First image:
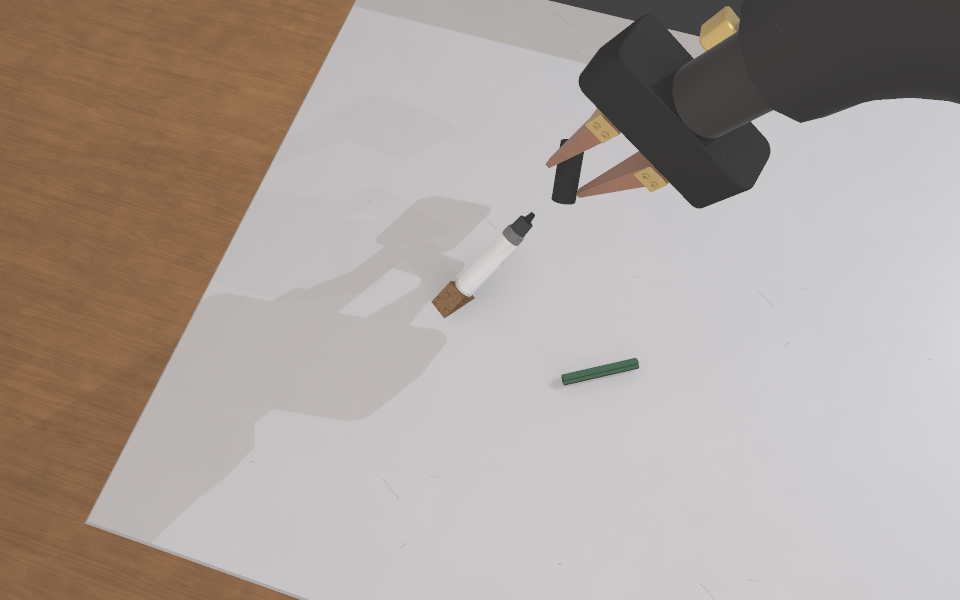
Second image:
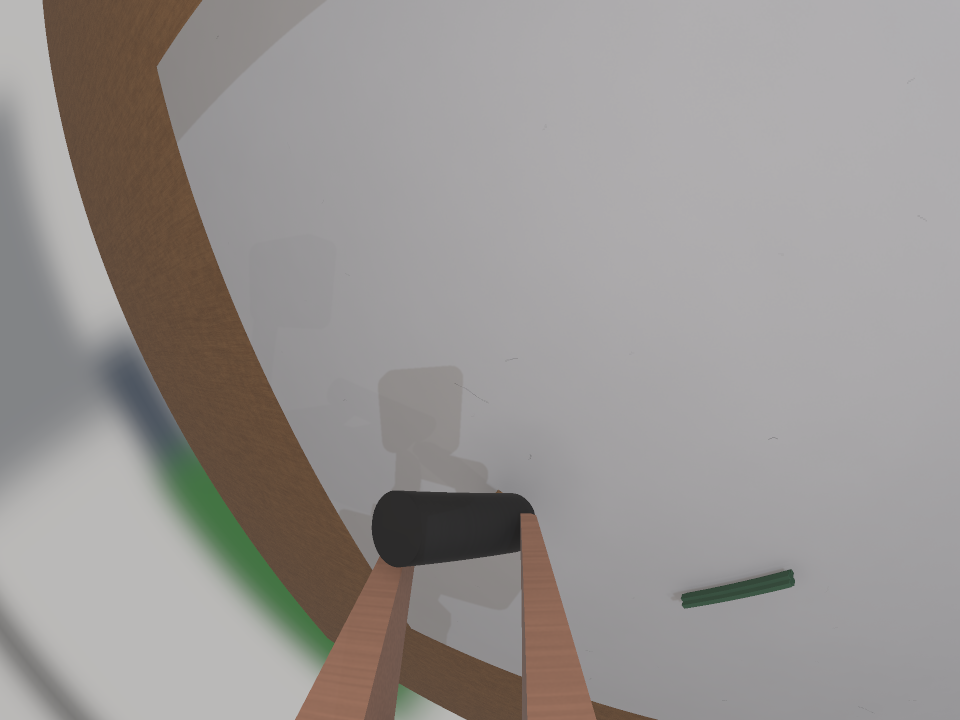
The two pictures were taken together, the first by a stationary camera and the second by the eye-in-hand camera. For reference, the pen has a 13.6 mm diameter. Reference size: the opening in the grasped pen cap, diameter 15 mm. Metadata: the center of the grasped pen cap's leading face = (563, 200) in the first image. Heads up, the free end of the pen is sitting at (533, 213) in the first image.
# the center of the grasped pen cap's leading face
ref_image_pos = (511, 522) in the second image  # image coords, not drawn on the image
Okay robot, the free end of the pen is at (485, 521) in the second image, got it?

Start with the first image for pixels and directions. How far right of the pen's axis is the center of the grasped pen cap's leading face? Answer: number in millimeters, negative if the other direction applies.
9.8

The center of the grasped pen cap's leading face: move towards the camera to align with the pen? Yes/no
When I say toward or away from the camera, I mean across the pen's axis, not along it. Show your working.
Leading end at (563, 200), pen at (533, 213)
Gap along the axis ≈ 22.5 mm
Pushed straight on, it lands at (543, 222)
Its miss has a component of 1.0 px away from the camera
Scale that way ≈ 0.31 px/mm
Offset = 1.0 / 0.31 = 3.2 mm
=> yes

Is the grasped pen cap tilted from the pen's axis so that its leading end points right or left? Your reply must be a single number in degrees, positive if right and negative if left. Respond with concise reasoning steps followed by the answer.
Leading end at (563, 200)
30 mm back along its center line: (569, 162)
If it were straight, that would be at (590, 171)
The difference has a component of 21.9 px left
At about 1.35 px/mm, that's 21.9 / 1.35 = 16.2 mm
Its back end leans asin(16.2 / 30) = 33° that way, so its leading end points right
=> 33
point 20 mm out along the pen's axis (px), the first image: (551, 194)
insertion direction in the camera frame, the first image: [-0.65, 0.68, 0.35]
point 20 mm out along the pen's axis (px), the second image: (478, 525)
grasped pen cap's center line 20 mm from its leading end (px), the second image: (467, 525)
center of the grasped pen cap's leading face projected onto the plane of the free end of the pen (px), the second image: (514, 519)
